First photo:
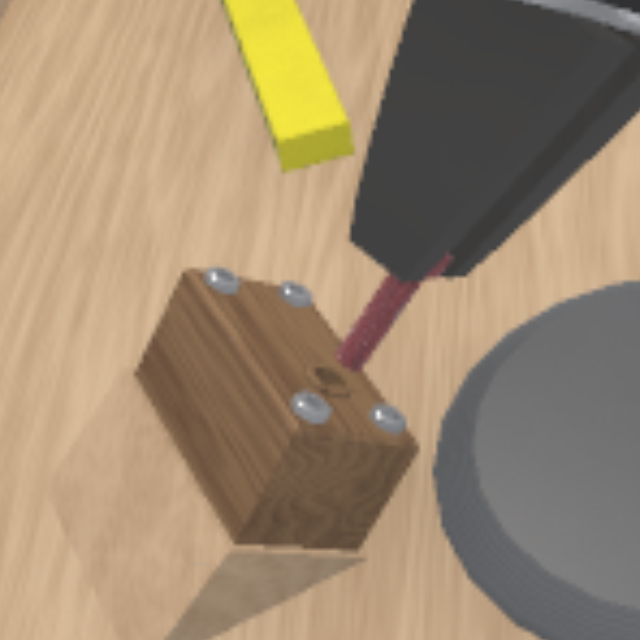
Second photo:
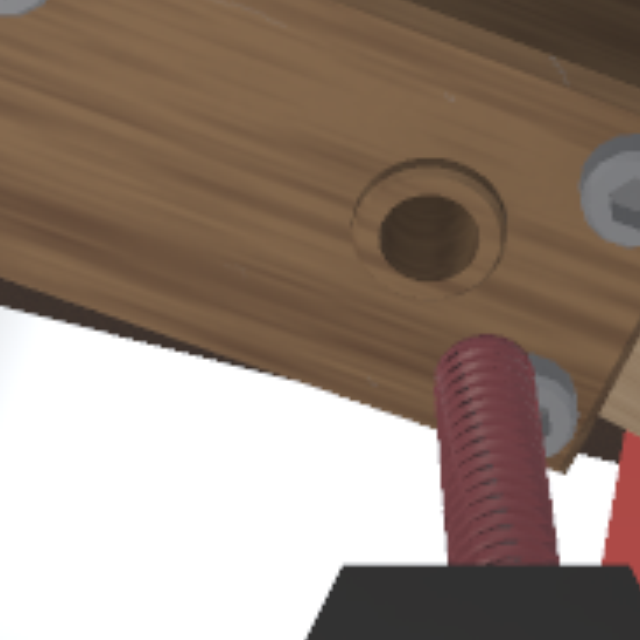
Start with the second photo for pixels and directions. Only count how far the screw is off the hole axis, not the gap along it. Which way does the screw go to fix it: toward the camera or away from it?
Toward the camera, 4 mm.
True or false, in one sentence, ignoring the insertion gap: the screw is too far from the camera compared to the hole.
True, it is too far from the camera.
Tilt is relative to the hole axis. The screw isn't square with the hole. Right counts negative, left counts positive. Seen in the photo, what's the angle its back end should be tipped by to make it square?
5°
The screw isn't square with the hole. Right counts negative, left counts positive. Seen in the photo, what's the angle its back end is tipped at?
-5°
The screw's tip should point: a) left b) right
b
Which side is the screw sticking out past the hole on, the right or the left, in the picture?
right
